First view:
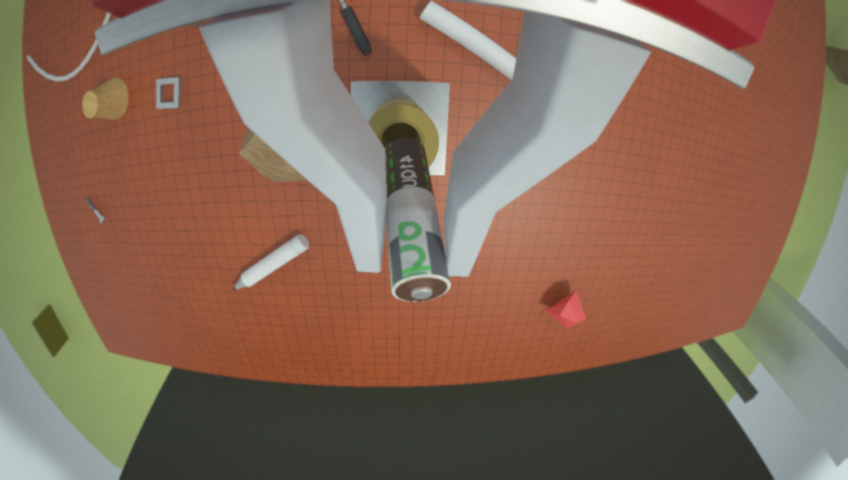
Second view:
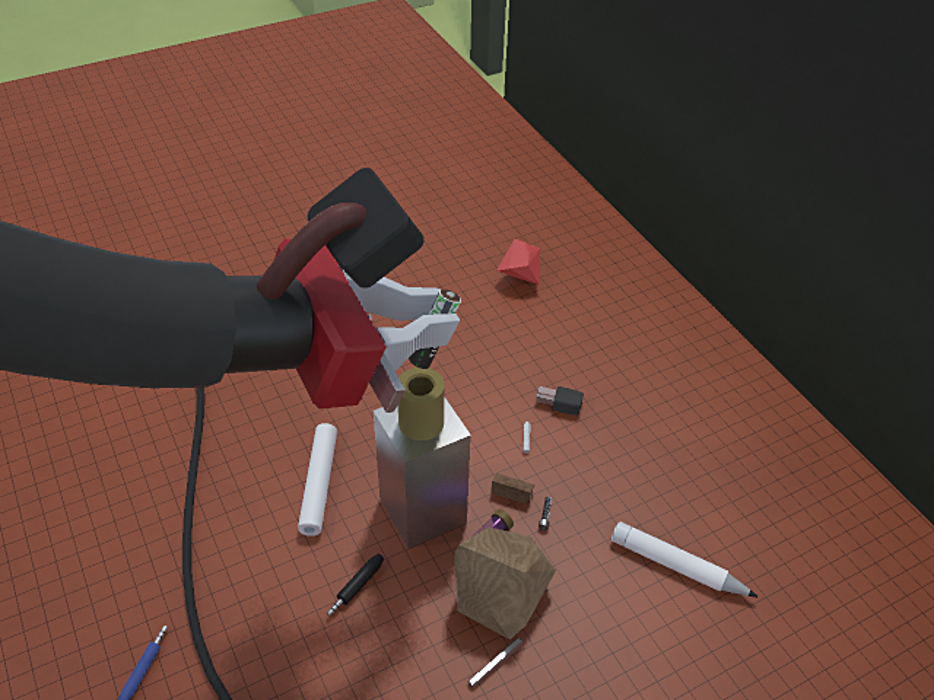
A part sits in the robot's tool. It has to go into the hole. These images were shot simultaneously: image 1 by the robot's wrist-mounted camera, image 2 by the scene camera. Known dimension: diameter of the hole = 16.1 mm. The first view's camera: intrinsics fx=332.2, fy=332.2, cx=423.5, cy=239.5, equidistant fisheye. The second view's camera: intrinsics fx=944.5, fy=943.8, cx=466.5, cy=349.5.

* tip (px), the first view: (404, 153)
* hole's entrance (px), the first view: (400, 143)
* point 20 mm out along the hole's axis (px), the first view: (401, 154)
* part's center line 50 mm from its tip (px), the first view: (421, 290)
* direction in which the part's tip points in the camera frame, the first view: [-0.12, -0.82, 0.56]
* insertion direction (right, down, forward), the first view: [-0.08, -0.46, 0.88]
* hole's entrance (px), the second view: (420, 384)
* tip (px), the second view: (419, 362)
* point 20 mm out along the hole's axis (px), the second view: (420, 363)
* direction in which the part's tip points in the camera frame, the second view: [-0.39, 0.80, 0.45]
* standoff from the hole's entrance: 2.0 cm
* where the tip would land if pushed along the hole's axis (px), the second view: (419, 383)
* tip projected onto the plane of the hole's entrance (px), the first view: (402, 142)
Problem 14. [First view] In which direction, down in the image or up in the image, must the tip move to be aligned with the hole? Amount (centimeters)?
0.0 cm
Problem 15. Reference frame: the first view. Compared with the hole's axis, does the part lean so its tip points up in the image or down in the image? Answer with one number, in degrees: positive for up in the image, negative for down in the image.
27
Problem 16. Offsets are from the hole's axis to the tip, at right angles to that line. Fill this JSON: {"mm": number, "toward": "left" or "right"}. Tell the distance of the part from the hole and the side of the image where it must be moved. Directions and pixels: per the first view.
{"mm": 1, "toward": "left"}
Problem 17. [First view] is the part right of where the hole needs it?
yes
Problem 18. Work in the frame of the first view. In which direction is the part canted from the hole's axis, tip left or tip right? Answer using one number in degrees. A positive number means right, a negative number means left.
-3
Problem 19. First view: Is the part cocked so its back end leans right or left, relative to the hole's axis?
right
